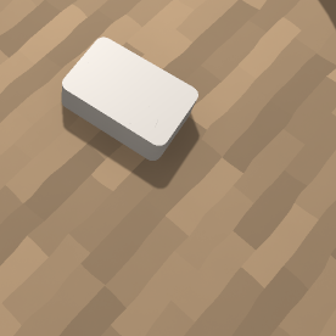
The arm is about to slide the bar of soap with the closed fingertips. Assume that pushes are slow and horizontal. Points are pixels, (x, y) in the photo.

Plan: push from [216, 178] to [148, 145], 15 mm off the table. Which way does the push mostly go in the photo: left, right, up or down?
left

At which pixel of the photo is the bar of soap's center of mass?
[127, 97]

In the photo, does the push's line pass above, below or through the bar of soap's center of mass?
Below it

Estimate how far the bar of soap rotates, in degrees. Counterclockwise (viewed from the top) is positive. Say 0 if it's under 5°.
-18
